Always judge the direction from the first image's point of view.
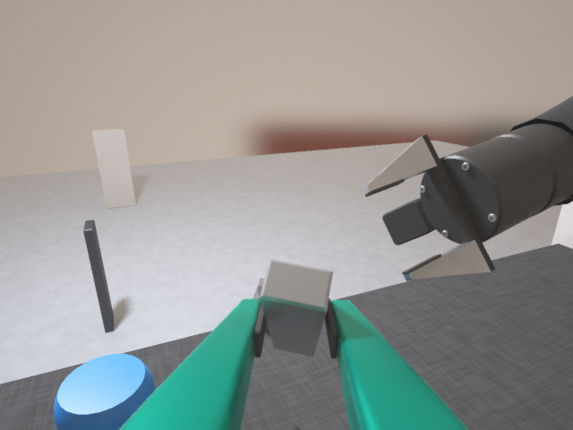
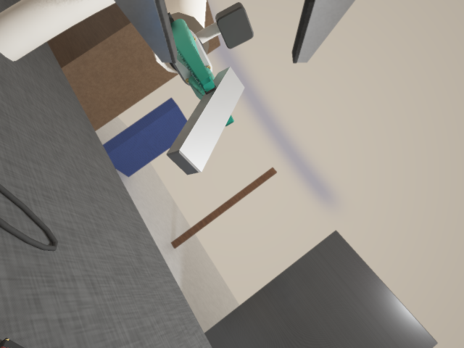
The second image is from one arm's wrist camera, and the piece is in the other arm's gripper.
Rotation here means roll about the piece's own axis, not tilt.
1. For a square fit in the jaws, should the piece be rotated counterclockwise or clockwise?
Counterclockwise

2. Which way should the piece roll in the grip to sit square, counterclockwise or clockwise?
Counterclockwise

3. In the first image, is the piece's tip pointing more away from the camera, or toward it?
Away
